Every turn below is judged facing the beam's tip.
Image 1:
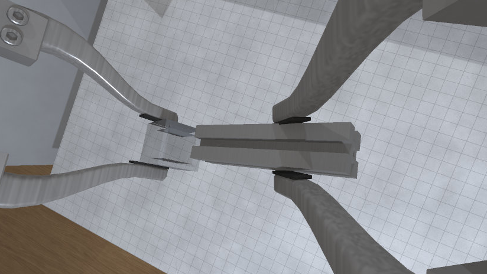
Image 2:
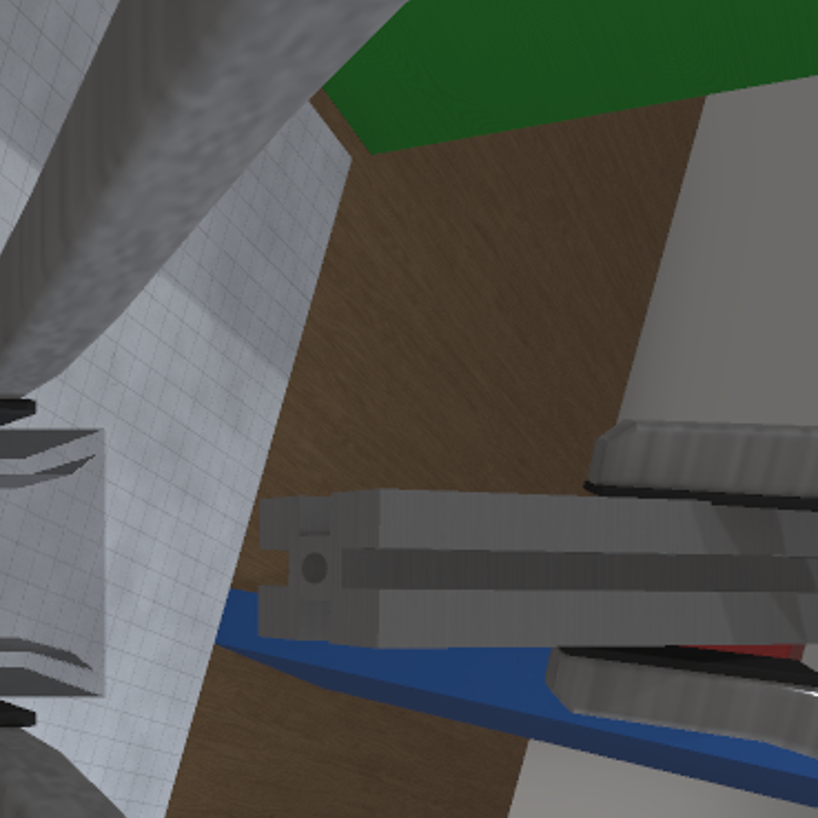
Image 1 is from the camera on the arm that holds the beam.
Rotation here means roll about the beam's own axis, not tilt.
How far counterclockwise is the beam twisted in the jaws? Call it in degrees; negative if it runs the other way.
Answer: +13
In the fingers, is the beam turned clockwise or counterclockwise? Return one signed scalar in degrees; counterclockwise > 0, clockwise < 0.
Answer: +13
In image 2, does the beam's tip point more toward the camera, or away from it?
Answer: Toward
